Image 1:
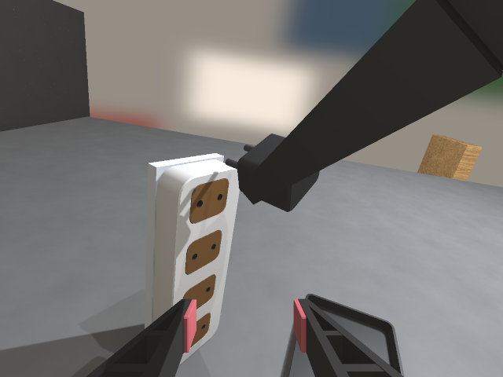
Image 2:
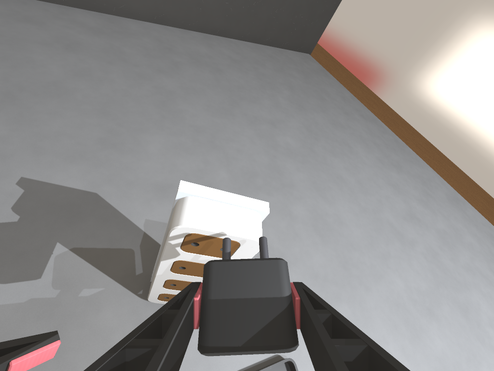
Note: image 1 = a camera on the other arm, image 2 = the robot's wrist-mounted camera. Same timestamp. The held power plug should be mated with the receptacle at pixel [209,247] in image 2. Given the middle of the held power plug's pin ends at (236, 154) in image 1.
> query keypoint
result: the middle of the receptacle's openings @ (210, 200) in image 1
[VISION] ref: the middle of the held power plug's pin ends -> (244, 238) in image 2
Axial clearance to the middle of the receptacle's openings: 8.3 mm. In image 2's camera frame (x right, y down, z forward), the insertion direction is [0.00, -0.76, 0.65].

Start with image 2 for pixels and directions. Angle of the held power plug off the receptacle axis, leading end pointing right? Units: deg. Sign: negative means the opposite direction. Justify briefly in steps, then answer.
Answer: Leading end at (244, 238)
30 mm back along its center line: (246, 300)
If it were straight, that would be at (244, 299)
The difference has a component of 2.6 px right
At about 2.22 px/mm, that's 2.6 / 2.22 = 1.2 mm
Its back end leans asin(1.2 / 30) = 2° that way, so its leading end points left
Final answer: -2

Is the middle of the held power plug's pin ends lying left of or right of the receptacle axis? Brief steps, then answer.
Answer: Leading end at (244, 238), receptacle at (209, 247)
Gap along the axis ≈ 8.3 mm
Pushed straight in, it lands at (244, 224)
Its miss has a component of 33.4 px right
Scale that way ≈ 1.69 px/mm
Offset = 33.4 / 1.69 = 19.8 mm
Final answer: right

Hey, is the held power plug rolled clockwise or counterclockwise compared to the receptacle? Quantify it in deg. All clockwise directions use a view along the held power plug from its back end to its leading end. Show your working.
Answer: Across its leading end, its midline runs from (222, 239) to (266, 237)
Matched to the receptacle, that would run from (223, 235) to (264, 241)
So it's rolled about 22° counterclockwise
Final answer: counterclockwise, 22°

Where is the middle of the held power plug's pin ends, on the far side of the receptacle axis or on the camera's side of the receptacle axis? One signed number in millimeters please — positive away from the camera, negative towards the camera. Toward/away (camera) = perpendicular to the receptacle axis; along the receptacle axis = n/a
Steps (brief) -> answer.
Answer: Image 2: leading end at (244, 238), receptacle at (209, 247)
Image 1: leading end at (236, 154), receptacle at (210, 200)
Let g be the gap along the axis, d the offset away from image 2's camera, and s the offset to the right in image 2
s ≈ 19.8 mm
In image 2 it looks -5.7 mm out along the axis: 0.9 g + 0.43 d - 0.03 s = -5.7
In image 1 it looks -34.0 mm across the axis (down is positive): 0.66 d - 0.75 s = -34.0
Solving: g = 8.2 mm, d = -29.0 mm
Final answer: -29.0

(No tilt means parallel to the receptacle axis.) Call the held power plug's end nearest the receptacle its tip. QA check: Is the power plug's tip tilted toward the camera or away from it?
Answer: The tip is tilted 2° toward the camera.
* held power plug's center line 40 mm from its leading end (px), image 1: (291, 174)
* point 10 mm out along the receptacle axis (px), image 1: (221, 206)
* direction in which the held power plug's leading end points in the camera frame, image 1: [-0.80, -0.35, 0.48]
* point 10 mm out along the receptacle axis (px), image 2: (208, 262)
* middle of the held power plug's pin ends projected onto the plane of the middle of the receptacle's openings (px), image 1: (226, 150)
